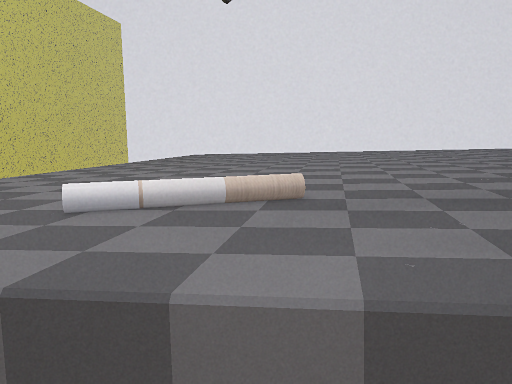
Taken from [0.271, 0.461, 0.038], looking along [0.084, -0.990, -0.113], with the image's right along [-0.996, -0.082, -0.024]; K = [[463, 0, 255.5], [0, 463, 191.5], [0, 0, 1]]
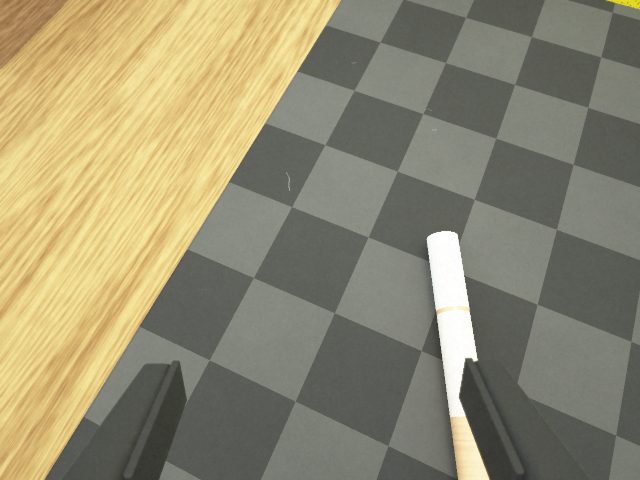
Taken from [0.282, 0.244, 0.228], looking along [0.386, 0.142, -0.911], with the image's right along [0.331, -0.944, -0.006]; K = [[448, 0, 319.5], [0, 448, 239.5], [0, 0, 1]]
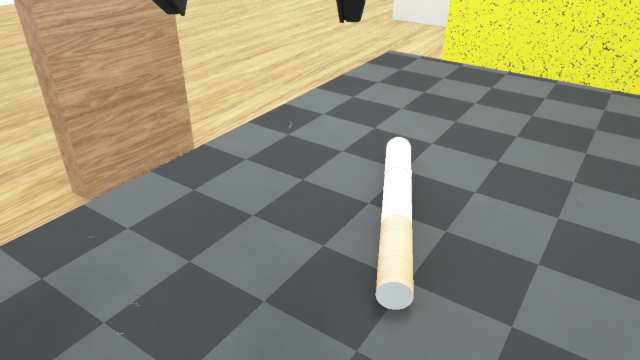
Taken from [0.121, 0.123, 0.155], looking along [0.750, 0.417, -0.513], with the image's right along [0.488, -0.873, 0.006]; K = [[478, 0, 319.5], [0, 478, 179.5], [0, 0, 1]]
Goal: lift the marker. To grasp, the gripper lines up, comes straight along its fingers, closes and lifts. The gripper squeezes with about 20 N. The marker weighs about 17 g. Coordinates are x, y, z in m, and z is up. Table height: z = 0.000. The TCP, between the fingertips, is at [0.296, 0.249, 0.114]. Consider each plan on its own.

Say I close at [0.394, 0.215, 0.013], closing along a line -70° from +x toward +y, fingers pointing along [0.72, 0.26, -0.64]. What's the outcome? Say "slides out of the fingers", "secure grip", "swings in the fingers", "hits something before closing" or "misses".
secure grip

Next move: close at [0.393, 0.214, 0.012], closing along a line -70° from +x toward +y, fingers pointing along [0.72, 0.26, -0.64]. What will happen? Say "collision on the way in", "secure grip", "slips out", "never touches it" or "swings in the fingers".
secure grip

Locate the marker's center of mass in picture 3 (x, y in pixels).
[397, 205]

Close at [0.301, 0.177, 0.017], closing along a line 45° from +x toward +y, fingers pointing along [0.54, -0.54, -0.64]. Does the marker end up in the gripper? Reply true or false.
false

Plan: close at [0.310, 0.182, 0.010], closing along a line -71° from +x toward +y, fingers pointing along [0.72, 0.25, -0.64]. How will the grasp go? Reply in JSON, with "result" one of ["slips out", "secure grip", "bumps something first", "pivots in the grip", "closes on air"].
{"result": "secure grip"}

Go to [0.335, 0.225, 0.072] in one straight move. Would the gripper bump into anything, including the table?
No

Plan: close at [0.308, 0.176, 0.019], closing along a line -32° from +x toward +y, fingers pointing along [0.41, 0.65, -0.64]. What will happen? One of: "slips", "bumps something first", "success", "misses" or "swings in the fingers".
slips

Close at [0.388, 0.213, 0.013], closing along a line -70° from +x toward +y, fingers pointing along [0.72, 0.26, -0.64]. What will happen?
It's held firmly, and lifts cleanly.

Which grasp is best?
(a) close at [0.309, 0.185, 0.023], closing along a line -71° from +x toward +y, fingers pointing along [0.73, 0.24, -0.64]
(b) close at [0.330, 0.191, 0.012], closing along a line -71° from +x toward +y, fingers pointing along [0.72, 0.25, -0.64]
(b)

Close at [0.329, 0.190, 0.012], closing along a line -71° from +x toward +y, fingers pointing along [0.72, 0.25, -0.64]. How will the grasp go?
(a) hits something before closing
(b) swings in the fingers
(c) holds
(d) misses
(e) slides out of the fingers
c

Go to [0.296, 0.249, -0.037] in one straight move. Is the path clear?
No.
